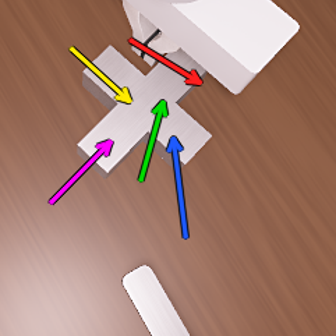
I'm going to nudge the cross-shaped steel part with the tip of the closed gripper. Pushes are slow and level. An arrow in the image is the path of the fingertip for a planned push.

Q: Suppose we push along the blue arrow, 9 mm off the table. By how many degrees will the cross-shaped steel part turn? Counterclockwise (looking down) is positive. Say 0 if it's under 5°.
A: 24

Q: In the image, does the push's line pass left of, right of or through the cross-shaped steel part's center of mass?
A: Right of it

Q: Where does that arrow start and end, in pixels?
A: From (185, 236) to (173, 138)
